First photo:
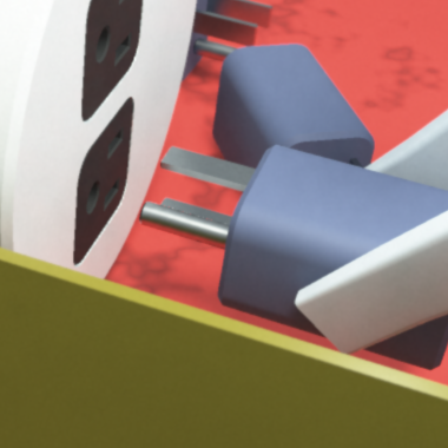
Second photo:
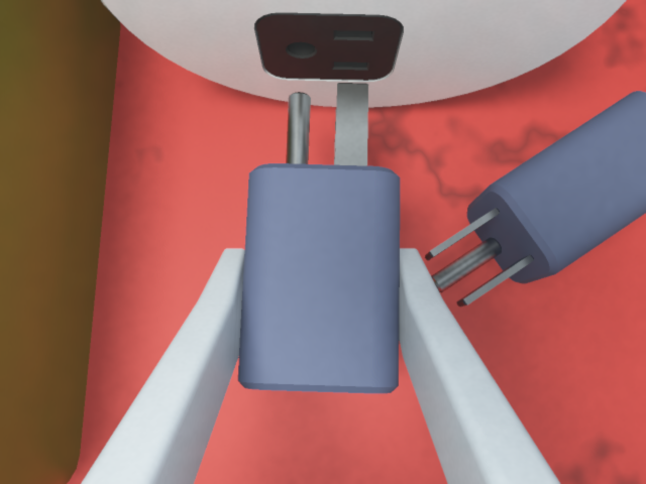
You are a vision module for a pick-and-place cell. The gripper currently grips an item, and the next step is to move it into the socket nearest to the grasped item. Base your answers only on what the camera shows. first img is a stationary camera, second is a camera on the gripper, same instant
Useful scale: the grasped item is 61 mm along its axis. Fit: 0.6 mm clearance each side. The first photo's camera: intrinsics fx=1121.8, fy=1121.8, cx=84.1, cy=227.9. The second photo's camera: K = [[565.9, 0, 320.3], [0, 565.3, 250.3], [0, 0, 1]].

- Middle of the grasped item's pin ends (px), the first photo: [153, 196]
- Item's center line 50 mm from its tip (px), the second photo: [319, 332]
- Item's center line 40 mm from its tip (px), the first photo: [352, 254]
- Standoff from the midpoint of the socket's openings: 10 mm
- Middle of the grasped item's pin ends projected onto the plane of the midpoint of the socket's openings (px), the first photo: [104, 182]
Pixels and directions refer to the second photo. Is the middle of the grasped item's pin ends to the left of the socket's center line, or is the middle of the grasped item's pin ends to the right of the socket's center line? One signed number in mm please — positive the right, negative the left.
0
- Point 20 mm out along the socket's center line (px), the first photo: [199, 208]
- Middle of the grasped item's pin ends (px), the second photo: [327, 96]
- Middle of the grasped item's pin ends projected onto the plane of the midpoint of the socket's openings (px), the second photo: [328, 51]
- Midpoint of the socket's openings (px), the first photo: [104, 181]
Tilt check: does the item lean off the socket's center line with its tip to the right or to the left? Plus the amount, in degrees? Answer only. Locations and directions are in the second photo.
0°
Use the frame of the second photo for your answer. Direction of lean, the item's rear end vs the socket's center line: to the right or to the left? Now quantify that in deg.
0°
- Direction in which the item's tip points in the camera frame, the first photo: [-0.92, -0.28, 0.28]
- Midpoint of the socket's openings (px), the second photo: [328, 51]
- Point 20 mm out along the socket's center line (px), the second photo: [326, 139]
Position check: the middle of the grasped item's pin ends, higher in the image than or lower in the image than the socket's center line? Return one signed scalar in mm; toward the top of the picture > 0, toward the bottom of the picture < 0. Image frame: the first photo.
0
